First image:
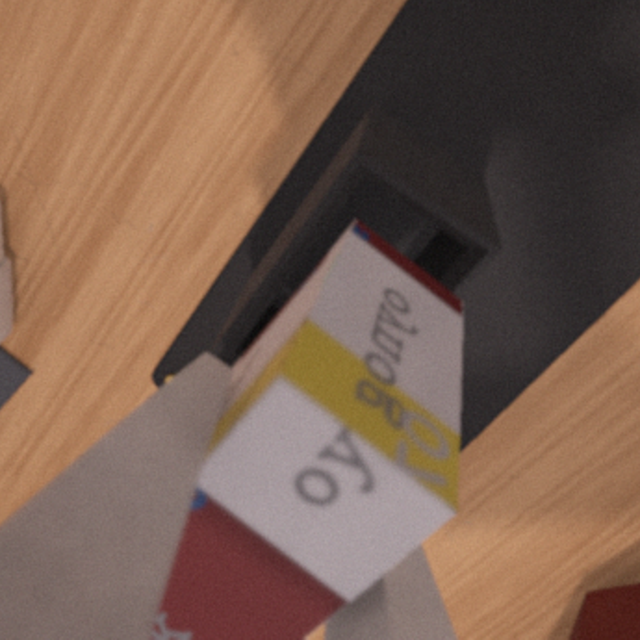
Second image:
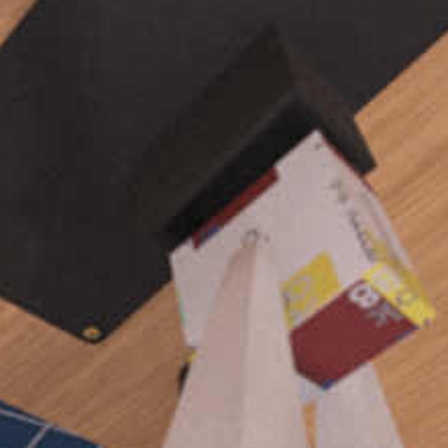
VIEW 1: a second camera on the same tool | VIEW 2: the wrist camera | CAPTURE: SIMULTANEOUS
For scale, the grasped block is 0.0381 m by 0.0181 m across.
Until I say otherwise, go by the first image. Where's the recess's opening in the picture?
[342, 309]

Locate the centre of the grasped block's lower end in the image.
[327, 350]

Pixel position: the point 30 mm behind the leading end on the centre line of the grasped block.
[264, 511]

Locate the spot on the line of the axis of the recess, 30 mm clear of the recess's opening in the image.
[309, 448]

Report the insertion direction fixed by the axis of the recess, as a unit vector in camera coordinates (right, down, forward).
[0.14, -0.34, 0.93]

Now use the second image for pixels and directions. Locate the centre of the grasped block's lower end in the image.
[270, 220]

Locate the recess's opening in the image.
[257, 201]

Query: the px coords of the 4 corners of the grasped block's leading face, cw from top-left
[170, 254], [317, 129], [370, 185], [231, 295]

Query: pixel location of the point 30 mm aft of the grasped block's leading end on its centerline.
[306, 328]

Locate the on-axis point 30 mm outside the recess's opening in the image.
[280, 295]

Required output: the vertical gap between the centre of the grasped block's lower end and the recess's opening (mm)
9 mm

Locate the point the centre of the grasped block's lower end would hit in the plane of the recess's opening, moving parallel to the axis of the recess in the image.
[263, 195]

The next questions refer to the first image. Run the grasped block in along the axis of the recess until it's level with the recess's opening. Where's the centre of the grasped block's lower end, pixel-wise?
[336, 318]

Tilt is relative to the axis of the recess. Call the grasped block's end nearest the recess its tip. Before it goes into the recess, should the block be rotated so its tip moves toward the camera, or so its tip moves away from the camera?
It should be rotated so its tip moves toward the camera.

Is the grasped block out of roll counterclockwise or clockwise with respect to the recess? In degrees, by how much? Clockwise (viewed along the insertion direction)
Clockwise, 2°

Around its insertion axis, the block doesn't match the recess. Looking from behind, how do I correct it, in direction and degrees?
Counter-clockwise by 2°

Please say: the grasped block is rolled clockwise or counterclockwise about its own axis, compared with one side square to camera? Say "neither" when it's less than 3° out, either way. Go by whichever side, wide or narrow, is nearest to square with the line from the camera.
Clockwise

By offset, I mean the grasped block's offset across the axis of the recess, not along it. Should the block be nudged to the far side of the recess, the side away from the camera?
No

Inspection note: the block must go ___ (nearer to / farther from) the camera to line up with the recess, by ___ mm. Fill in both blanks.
Nearer to, 2 mm

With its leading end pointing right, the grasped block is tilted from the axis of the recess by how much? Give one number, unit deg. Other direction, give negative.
4

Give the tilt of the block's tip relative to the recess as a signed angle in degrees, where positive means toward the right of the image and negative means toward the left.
+4°

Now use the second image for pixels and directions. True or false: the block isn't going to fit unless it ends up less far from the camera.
False

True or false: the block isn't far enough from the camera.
True
